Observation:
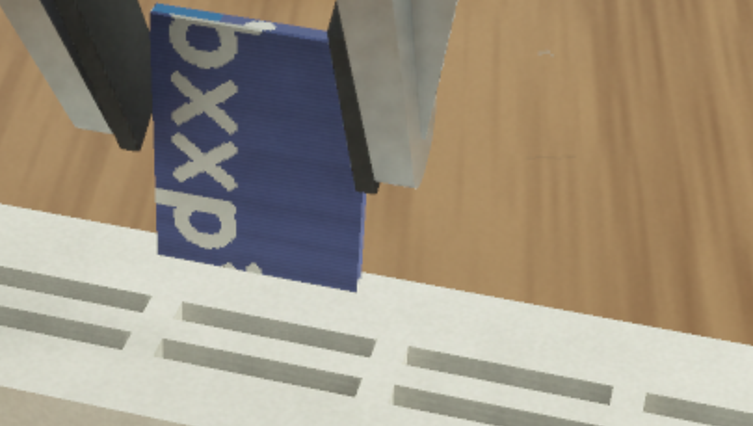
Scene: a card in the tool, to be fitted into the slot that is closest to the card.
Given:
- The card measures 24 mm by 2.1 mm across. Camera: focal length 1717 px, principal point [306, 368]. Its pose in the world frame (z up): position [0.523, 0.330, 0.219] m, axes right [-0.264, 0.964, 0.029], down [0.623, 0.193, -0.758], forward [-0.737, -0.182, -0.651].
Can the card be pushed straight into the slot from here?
Yes. It's lined up and straight, so push it straight in.
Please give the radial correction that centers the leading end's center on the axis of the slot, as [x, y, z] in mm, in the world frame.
[0.0, 0.0, 0.0]
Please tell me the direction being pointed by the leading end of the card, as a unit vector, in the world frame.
[0.00, 0.00, -1.00]
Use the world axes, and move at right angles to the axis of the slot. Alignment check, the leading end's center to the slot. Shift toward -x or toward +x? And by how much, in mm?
0.0 mm
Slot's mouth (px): [257, 367]
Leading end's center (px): [258, 269]
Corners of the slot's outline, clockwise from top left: [162, 338], [362, 378], [355, 397], [152, 356]
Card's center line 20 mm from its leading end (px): [260, 122]
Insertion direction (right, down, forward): [-0.03, 0.76, 0.65]
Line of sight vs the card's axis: 53°
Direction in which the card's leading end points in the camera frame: [-0.03, 0.76, 0.65]
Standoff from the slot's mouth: 15.0 mm
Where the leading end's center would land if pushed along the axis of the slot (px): [257, 367]
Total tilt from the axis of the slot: 0°
